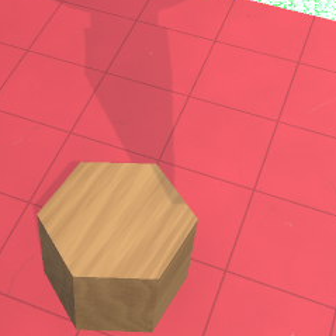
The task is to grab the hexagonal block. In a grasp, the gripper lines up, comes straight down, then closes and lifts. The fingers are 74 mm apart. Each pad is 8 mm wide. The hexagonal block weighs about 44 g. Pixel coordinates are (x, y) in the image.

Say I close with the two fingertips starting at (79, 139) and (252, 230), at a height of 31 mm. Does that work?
No
